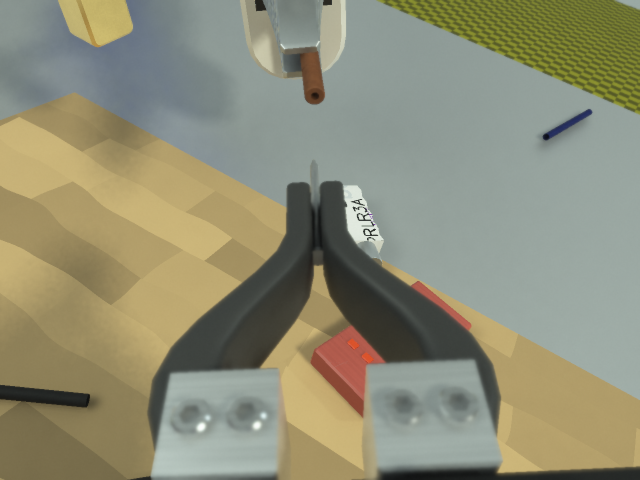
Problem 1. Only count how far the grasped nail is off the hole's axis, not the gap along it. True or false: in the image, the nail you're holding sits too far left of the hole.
True
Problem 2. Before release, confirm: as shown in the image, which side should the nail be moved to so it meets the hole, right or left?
Right
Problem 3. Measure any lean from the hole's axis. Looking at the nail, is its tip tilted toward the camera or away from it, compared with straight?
away
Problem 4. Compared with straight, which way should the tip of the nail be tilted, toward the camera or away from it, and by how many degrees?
Toward the camera, 2.0°
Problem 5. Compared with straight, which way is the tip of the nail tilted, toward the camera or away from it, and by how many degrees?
Away from the camera, 2.0°
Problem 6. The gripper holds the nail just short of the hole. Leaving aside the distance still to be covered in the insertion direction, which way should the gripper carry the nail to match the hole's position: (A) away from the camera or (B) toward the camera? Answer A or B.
B
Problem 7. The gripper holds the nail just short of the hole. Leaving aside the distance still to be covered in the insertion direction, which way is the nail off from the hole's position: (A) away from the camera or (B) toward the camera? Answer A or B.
A
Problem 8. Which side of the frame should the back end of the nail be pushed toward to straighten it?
Right
